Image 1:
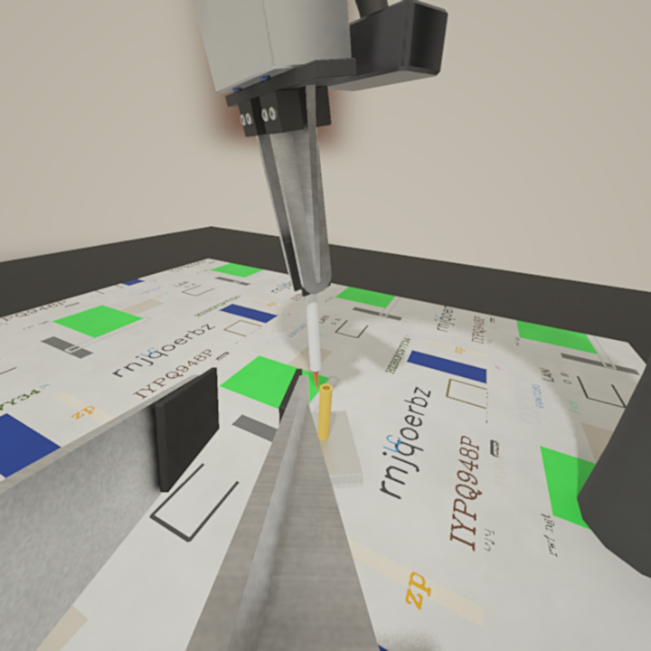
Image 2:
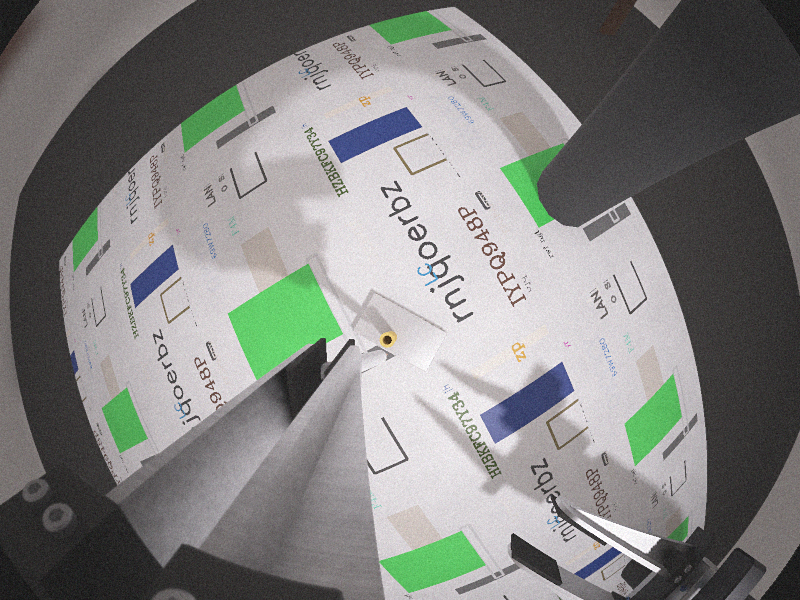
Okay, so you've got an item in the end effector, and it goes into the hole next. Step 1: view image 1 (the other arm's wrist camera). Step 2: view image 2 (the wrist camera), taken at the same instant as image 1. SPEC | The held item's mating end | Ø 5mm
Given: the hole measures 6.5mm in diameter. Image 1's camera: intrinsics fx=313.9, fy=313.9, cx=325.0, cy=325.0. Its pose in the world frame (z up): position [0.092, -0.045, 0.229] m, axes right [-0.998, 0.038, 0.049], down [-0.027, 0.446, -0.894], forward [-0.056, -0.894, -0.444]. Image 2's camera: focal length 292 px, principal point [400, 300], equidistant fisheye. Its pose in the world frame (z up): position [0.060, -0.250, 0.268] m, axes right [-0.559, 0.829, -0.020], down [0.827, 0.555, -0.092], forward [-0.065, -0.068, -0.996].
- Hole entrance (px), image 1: [326, 387]
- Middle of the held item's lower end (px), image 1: [316, 389]
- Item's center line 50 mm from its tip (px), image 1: [313, 331]
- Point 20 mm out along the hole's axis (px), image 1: [327, 367]
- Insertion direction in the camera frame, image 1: [-0.05, 0.89, 0.44]
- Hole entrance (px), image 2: [387, 340]
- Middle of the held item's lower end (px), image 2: [386, 354]
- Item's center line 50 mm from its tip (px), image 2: [364, 361]
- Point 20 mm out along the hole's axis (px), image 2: [385, 341]
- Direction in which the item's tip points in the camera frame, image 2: [0.19, 0.10, 0.98]
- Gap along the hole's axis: 2.7 mm
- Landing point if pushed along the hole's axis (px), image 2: [387, 353]
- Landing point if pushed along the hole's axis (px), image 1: [316, 391]

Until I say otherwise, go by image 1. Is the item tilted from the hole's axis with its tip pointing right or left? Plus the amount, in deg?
Right, 5 deg

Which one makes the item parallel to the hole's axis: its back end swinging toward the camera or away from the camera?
Toward

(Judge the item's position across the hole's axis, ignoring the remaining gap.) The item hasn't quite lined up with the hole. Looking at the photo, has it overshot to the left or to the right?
It has overshot to the left.

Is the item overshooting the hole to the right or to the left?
left

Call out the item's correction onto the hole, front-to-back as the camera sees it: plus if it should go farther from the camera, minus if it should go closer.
+5.9 mm

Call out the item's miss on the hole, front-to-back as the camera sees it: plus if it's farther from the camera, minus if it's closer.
-5.9 mm
